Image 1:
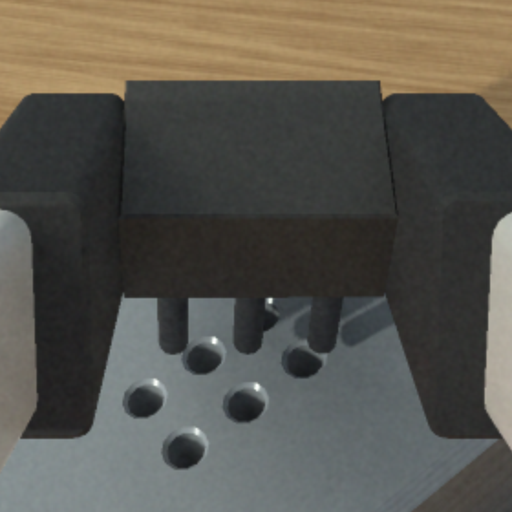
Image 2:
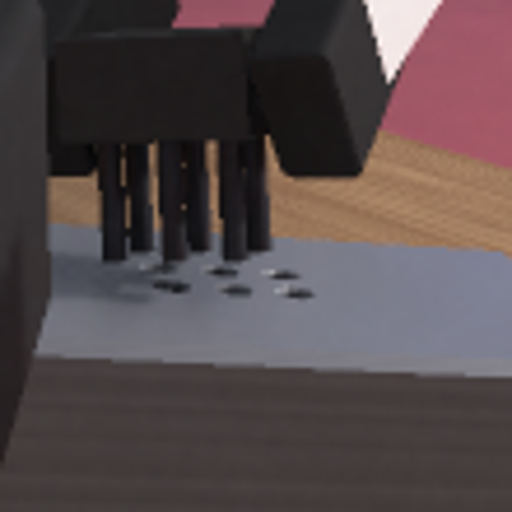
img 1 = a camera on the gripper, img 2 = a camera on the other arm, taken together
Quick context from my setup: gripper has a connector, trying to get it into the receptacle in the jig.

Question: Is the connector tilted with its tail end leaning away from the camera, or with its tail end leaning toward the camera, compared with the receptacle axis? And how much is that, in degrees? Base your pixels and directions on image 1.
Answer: Toward, 6°

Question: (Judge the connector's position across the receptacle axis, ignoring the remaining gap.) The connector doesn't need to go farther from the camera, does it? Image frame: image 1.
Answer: No, it doesn't.

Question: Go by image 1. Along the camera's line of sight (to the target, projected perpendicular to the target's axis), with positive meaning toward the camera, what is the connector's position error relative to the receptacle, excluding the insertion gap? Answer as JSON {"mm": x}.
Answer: {"mm": -4.9}

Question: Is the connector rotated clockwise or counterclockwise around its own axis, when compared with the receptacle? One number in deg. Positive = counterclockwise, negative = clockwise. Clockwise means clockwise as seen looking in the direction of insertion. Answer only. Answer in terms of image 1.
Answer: -35

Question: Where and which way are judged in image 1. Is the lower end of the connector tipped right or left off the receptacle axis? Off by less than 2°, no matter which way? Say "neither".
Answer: Left

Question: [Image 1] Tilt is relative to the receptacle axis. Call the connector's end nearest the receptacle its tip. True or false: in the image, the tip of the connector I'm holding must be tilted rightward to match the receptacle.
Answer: True
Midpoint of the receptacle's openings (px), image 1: (224, 378)
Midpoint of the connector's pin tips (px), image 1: (246, 310)
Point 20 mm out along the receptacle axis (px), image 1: (184, 267)
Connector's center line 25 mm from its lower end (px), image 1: (254, 164)
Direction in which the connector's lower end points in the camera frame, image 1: [-0.02, 0.68, 0.73]
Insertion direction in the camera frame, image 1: [0.19, 0.70, 0.69]
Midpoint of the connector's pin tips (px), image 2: (187, 255)
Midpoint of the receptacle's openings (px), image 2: (226, 280)
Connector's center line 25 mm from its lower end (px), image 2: (176, 55)
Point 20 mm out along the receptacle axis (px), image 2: (246, 126)
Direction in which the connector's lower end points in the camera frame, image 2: [0.06, 1.00, 0.02]
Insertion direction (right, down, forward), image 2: [-0.13, 0.98, 0.14]
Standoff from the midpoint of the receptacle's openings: 3.7 mm
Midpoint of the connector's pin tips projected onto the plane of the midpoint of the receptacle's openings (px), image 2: (184, 284)
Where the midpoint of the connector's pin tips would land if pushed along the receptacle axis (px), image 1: (252, 329)

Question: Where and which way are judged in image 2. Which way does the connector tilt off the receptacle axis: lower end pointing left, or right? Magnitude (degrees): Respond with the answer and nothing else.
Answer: Right, 10°

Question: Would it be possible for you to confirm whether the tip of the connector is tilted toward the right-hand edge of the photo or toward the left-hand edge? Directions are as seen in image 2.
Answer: It is tilted toward the right-hand edge.
